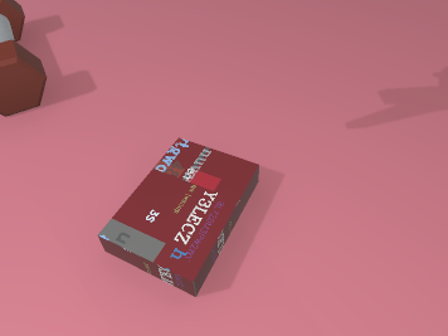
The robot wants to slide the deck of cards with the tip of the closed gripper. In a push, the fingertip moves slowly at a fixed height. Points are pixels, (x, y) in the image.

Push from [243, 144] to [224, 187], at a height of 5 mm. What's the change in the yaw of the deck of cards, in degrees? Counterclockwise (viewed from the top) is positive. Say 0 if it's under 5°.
-7

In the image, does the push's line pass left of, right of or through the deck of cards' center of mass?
Right of it

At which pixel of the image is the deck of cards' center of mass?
[186, 205]

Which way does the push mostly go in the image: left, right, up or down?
down
